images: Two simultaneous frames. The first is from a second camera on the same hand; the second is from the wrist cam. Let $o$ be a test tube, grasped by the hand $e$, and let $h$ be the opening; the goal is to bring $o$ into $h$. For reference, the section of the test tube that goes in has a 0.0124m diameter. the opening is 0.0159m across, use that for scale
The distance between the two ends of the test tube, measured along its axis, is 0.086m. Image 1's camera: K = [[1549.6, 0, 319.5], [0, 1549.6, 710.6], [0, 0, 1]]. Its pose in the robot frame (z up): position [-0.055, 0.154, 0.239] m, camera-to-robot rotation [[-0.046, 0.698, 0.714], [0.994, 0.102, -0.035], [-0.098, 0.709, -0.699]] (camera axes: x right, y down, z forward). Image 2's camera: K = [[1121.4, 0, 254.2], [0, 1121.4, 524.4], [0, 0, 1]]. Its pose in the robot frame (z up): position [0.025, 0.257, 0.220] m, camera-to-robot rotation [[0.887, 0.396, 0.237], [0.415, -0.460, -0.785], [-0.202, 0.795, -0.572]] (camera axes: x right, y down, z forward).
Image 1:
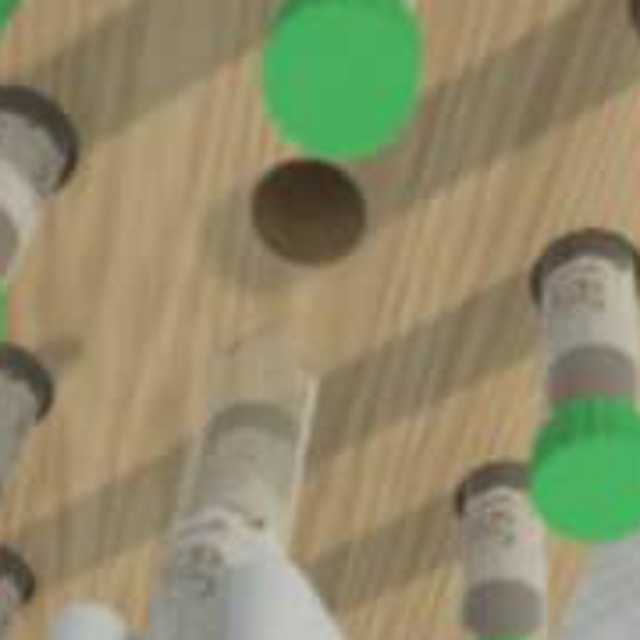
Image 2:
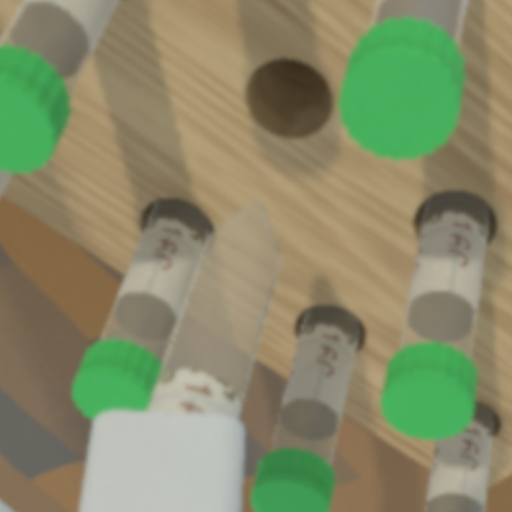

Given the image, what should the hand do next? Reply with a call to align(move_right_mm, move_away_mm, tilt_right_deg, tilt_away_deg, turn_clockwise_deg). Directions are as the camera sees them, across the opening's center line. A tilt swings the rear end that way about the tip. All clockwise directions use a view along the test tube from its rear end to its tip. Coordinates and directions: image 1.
align(1.0, -0.9, 0, 0, 0)
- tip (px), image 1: (274, 333)
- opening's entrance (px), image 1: (308, 213)
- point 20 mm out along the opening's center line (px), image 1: (292, 289)
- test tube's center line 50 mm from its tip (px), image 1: (216, 602)
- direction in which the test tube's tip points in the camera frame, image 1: [0.10, -0.71, 0.70]
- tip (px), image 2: (257, 210)
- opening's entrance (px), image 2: (289, 99)
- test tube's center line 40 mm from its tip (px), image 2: (201, 388)
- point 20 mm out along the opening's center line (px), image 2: (266, 169)
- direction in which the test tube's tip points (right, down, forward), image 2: [0.20, -0.80, 0.57]
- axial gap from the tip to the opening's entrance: 29 mm
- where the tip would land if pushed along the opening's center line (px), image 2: (290, 106)
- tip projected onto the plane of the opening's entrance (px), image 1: (300, 217)
